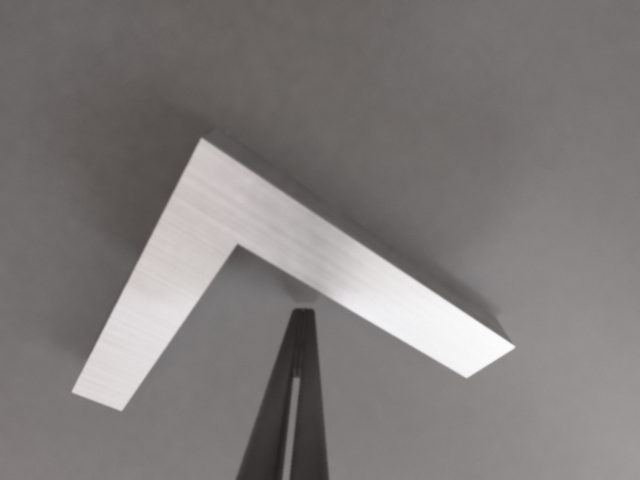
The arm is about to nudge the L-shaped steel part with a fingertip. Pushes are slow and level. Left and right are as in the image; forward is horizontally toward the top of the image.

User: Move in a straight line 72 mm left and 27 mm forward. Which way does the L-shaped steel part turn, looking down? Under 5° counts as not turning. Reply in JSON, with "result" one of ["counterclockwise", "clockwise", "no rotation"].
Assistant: {"result": "no rotation"}

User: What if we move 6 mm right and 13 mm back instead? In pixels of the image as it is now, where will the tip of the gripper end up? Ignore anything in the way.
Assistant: (319, 333)
